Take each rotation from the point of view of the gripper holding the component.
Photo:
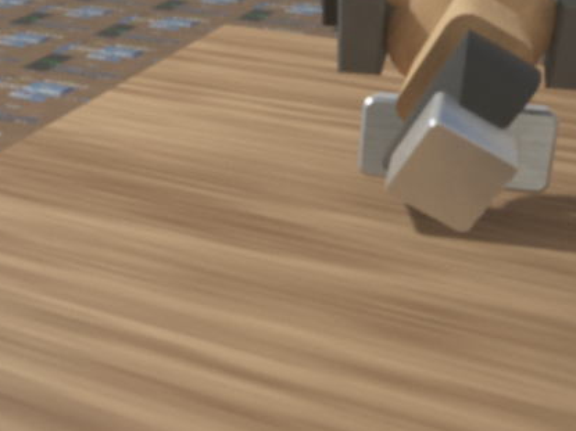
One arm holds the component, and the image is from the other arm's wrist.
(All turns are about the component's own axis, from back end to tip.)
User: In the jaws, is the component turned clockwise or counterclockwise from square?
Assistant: counterclockwise
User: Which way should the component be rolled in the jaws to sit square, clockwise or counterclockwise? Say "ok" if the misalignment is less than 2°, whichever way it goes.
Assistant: clockwise
